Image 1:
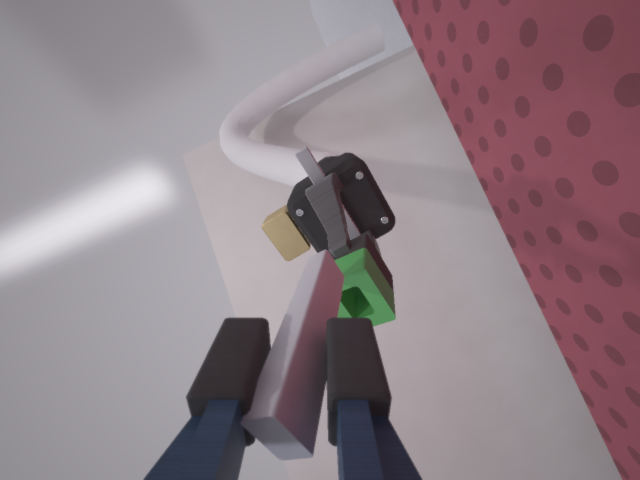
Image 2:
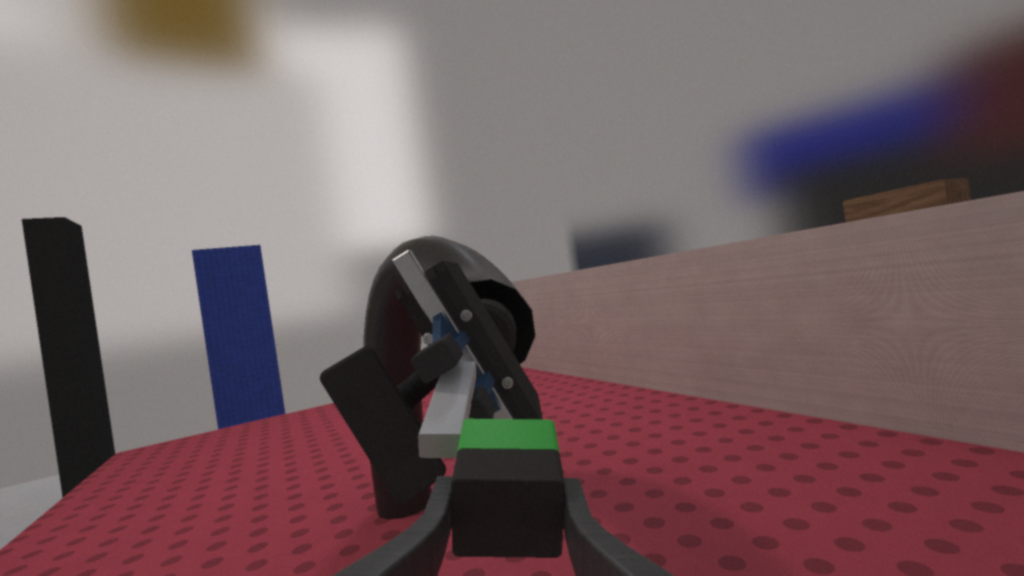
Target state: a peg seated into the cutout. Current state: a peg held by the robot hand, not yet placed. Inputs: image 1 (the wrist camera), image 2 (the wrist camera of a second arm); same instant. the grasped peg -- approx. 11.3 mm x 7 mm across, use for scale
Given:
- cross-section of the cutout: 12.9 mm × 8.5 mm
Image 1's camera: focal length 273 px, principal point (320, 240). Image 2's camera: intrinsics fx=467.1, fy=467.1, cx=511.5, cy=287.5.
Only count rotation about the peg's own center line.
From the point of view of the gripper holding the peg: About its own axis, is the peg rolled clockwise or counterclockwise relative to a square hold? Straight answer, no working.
Counterclockwise
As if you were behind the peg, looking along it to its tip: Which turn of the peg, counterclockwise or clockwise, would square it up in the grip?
Clockwise
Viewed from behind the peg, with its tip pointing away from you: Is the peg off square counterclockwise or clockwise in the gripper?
Counterclockwise
